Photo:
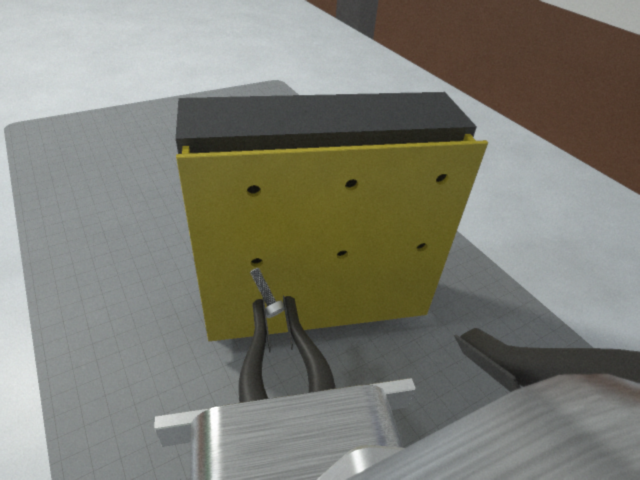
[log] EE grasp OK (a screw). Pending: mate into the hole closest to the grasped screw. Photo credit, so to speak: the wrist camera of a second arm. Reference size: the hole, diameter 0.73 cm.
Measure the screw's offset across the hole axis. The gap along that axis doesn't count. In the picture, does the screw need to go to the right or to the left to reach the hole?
It needs to go to the right.
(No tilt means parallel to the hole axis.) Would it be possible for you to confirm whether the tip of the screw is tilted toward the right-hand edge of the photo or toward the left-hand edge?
It is tilted toward the left-hand edge.
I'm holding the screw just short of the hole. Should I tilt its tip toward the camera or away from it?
Away from the camera.
